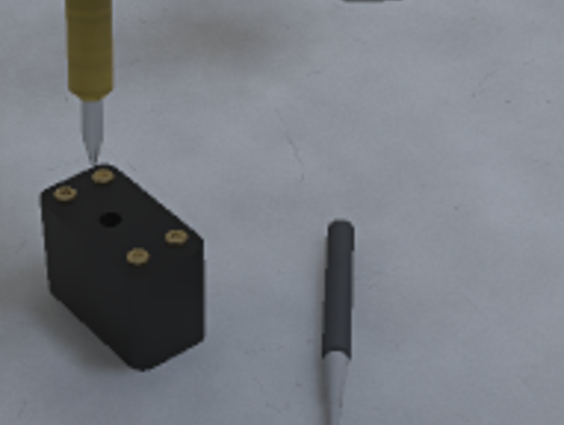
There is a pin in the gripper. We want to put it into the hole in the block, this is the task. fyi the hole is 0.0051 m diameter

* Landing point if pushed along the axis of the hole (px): [97, 222]

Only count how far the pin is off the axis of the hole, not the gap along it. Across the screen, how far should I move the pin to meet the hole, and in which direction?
2.7 mm to the right

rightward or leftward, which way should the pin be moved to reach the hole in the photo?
rightward

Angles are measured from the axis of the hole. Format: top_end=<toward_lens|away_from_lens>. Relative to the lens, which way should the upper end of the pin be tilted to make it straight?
top_end=toward_lens

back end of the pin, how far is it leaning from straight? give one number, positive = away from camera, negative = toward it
+13°
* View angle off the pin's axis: 65°
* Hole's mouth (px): [110, 219]

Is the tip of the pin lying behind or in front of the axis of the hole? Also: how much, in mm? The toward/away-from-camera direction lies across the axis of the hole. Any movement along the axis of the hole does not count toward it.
0.6 mm in front
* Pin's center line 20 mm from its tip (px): [90, 77]
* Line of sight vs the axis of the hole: 51°
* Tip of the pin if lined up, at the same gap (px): [106, 164]
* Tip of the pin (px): [93, 167]
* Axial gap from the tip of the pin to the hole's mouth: 14.9 mm
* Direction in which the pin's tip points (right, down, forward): [0.01, 0.88, 0.48]

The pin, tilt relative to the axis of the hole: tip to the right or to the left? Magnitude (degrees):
2° left

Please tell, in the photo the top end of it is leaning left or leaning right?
right
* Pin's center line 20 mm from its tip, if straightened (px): [88, 87]
